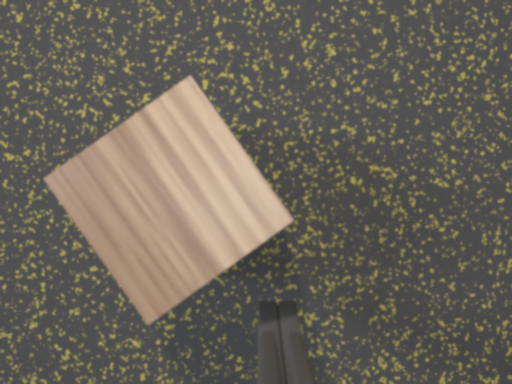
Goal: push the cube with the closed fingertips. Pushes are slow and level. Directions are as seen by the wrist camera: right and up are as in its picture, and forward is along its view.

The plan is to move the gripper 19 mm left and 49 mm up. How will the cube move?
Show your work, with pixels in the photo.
The push goes from (276, 312) to (223, 179).
In the photo, it goes mostly up.
The center of mass is at (191, 197).
The push's line passes right of the center of mass.
Pushing up, right of the center of mass, turns it counterclockwise.
Answer: It slides, and turns counterclockwise by about 30° (seen from above).
